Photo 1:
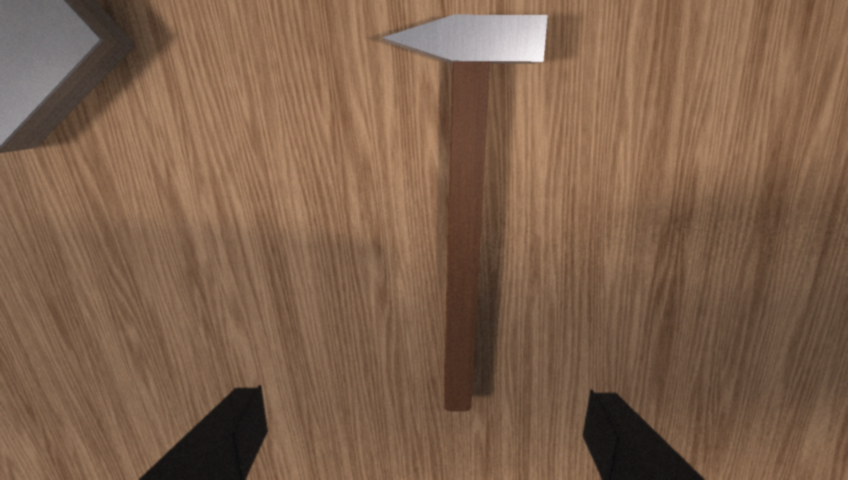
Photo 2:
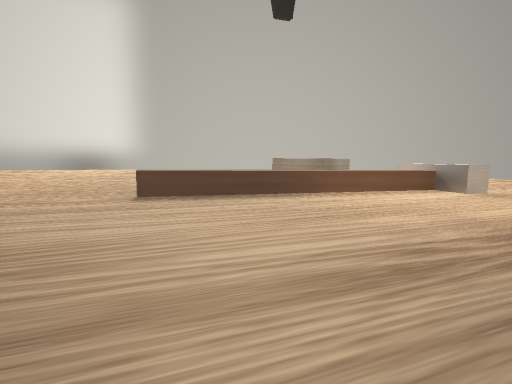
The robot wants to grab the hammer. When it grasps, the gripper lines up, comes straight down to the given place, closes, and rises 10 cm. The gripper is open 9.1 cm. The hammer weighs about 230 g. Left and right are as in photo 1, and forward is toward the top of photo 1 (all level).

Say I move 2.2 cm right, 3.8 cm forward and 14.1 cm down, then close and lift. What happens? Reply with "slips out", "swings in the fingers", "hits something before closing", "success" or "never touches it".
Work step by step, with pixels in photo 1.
Open fingertips: (385, 178) and (545, 180)
Their height above the table: 0.7 cm
Way in: clear.
The fingers overlap it by 0.8 cm from their tips.
Width at the pads: 1.7 cm
Once gripped, the pads press on it head-on.
Weight: about 230 g
Center of mass: (474, 79), 5.3 cm horizontally from the middle of where it's gripped
The pads can hold that.
Answer: success

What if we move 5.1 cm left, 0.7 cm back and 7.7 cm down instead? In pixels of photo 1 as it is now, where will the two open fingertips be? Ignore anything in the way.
(216, 303) and (413, 305)

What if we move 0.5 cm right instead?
(283, 408) and (605, 413)

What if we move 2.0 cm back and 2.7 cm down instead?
(299, 399) and (551, 403)
